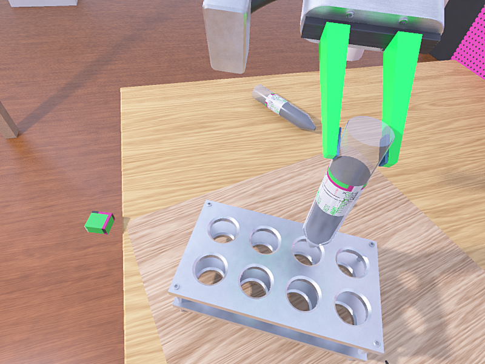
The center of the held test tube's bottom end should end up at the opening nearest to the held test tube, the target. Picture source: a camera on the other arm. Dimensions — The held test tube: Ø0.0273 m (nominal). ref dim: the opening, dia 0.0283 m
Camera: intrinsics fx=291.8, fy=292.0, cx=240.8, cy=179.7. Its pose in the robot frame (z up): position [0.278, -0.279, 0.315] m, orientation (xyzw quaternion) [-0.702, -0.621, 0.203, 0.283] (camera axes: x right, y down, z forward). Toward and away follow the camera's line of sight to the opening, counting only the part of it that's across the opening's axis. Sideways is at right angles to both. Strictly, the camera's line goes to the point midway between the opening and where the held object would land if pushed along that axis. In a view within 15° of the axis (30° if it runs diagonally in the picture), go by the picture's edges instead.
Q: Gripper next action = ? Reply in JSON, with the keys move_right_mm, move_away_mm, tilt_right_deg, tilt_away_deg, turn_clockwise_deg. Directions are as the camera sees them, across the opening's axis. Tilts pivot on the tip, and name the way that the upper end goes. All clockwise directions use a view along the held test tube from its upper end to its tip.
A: {"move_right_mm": -0.3, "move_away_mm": 0.3, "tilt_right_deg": 0, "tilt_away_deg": 0, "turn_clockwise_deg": 0}

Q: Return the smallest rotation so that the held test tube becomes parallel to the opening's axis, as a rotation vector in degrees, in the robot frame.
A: [0, 0, 0]

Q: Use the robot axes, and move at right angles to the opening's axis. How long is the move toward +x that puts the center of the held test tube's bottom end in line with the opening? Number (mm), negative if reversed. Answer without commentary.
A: -0.4

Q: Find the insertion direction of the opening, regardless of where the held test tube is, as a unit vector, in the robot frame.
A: [0.00, 0.00, -1.00]
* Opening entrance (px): (308, 250)
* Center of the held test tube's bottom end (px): (311, 244)
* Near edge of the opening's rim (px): (302, 262)
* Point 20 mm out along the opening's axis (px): (313, 240)
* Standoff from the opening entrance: 12.9 mm
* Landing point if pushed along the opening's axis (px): (308, 251)
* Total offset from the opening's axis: 0.4 mm
